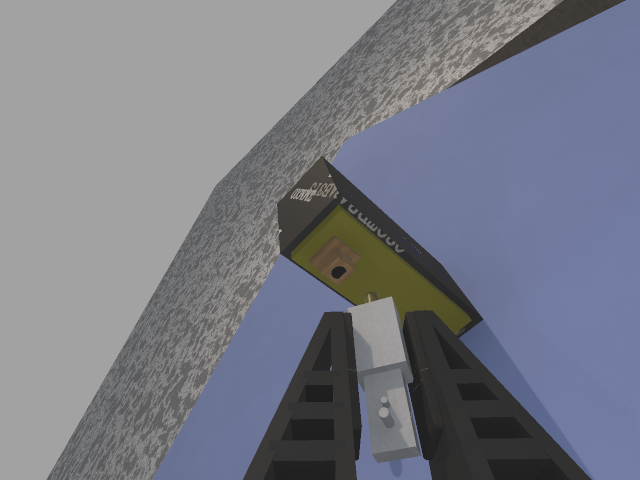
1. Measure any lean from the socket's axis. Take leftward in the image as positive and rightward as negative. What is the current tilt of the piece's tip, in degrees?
-9.1°

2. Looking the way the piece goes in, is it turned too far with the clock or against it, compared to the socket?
With it

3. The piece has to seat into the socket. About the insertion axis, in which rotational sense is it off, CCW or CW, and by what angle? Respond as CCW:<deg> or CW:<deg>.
CW:24.6

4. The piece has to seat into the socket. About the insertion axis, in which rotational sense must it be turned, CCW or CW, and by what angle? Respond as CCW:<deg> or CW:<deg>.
CCW:24.6

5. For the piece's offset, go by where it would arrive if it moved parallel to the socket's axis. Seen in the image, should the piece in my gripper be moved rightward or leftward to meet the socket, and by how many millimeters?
Leftward, 6 mm

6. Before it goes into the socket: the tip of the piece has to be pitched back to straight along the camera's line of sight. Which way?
Away from the lens
